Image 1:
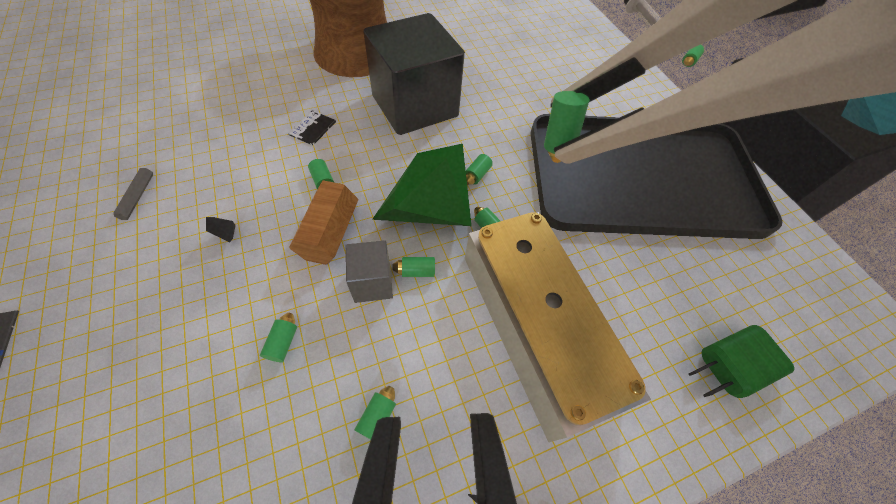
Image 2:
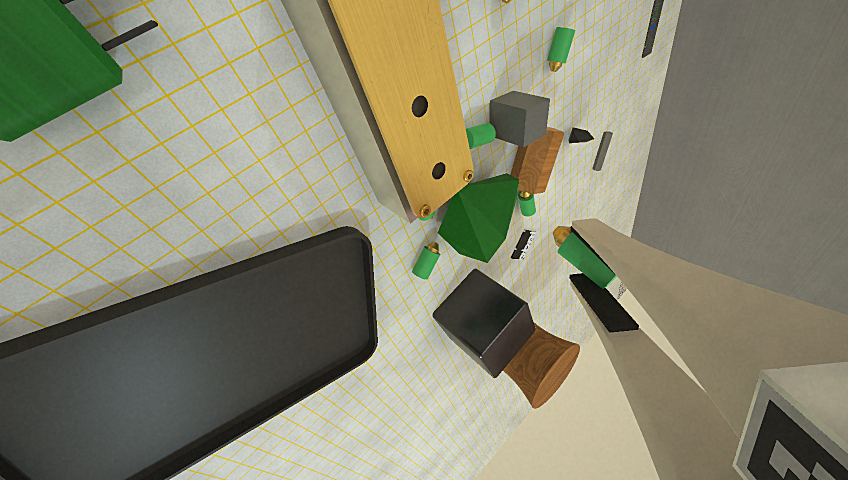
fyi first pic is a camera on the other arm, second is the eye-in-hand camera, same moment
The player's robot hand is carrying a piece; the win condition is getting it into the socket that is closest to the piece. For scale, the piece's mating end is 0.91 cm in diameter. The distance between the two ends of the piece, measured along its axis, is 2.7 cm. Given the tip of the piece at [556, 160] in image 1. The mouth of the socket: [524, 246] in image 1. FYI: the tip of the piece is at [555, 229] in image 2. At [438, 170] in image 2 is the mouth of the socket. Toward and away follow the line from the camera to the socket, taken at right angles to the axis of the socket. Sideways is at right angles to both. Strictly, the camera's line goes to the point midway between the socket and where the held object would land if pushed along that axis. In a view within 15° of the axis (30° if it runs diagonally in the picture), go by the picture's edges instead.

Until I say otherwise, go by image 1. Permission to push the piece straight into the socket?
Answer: No. Tilt the piece's tail end 8 degrees right and 13 degrees closer to the camera, pivoting on its leading end. Shift the piece 2 mm right and 1 mm closer to the camera. Then guide it straight in.

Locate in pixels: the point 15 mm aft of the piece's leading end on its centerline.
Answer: [564, 128]

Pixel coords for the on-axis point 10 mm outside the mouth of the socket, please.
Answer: [528, 237]

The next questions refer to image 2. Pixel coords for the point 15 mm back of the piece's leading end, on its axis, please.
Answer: [587, 254]

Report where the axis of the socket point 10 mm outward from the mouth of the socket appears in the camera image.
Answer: [452, 177]

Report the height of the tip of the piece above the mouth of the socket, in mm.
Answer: 69

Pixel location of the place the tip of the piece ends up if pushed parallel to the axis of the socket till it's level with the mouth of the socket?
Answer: [440, 173]

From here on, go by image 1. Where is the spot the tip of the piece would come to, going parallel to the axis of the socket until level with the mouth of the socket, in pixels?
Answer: [521, 243]

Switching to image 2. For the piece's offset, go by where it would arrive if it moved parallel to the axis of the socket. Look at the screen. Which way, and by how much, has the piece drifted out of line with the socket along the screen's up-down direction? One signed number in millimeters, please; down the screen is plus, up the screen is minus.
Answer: +1 mm

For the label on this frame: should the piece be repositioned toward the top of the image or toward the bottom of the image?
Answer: Top

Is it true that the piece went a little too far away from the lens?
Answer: Yes

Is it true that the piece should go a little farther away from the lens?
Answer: No
